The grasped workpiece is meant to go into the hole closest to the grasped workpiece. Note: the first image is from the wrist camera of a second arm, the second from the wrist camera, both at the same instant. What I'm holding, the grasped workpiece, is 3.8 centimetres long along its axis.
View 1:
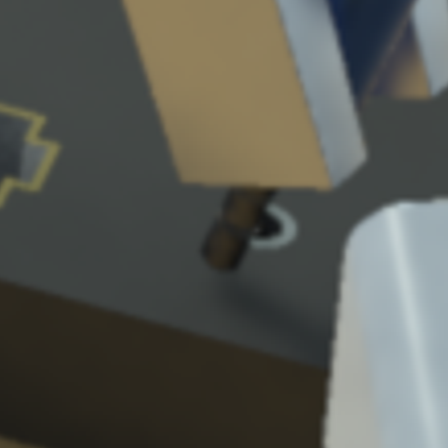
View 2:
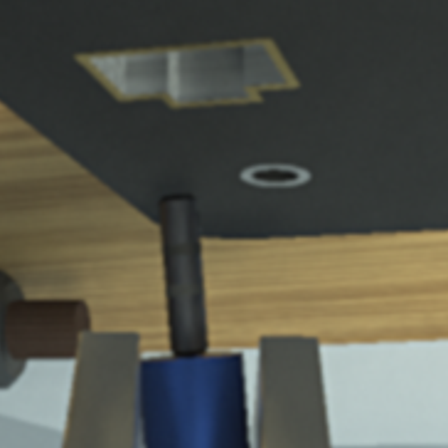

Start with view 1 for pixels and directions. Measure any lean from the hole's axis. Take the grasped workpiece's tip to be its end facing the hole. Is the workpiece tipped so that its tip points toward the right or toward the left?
Its tip points toward the left.
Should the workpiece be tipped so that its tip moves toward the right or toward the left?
Its tip should move toward the right.
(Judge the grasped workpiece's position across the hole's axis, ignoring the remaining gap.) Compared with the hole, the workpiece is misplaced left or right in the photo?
Left
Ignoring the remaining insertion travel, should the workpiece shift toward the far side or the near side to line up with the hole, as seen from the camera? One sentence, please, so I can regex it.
It should shift toward the far side.
